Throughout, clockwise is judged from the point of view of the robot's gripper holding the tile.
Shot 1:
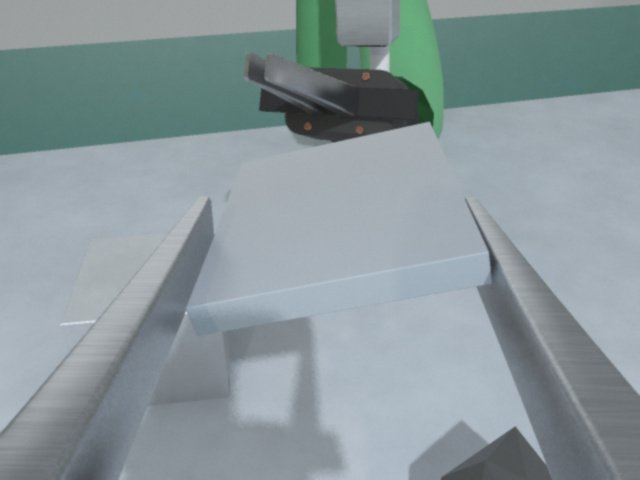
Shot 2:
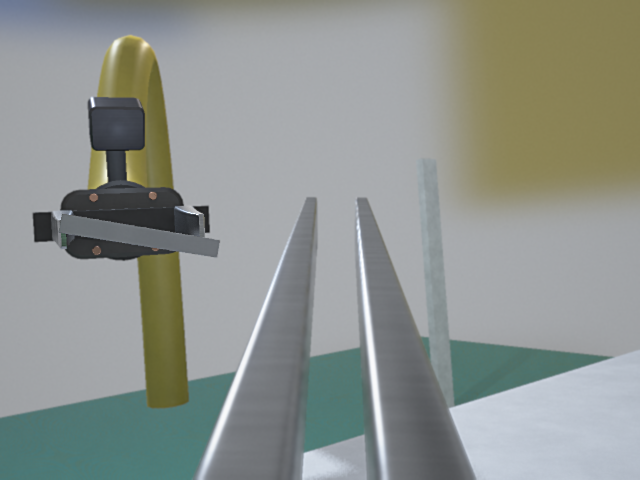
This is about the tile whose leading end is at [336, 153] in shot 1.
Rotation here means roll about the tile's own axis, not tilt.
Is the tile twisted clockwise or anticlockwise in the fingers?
Anticlockwise
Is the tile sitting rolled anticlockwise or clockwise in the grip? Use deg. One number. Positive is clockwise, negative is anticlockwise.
-13
